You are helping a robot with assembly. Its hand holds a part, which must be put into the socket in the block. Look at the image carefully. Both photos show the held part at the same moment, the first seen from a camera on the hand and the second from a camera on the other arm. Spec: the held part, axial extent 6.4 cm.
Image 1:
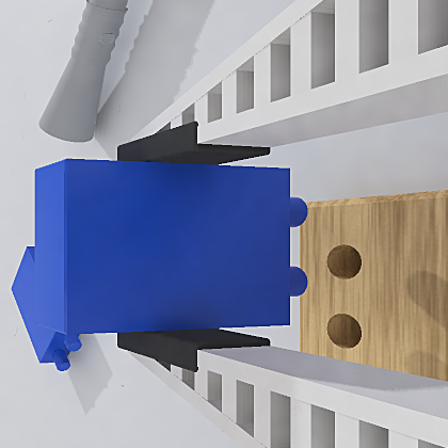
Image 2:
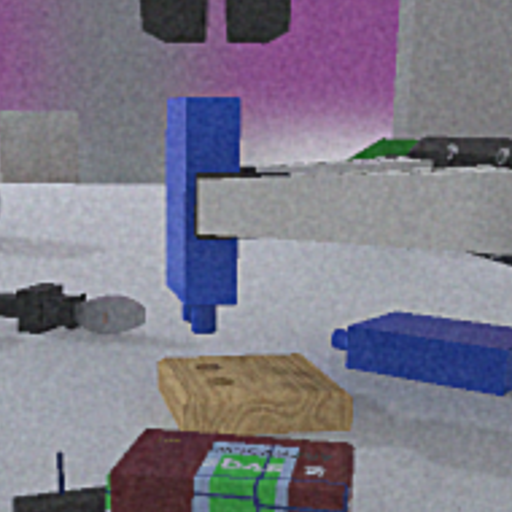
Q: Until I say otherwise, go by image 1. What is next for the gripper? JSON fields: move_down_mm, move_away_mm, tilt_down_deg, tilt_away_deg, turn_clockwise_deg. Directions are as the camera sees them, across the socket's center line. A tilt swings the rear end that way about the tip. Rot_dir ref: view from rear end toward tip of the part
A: {"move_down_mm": 12.0, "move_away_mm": -1.9, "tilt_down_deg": 0, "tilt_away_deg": 0, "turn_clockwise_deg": 0}
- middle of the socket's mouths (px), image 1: (343, 296)
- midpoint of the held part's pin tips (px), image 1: (295, 246)
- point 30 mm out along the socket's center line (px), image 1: (239, 299)
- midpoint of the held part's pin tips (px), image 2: (198, 326)
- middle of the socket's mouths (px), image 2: (214, 374)
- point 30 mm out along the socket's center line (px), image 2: (216, 269)
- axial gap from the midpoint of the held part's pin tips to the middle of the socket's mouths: 11.4 mm
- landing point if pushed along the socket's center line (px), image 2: (198, 364)
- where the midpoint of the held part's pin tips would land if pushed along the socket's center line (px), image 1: (333, 246)
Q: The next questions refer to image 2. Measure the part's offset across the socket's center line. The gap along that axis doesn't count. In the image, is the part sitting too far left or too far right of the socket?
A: Left
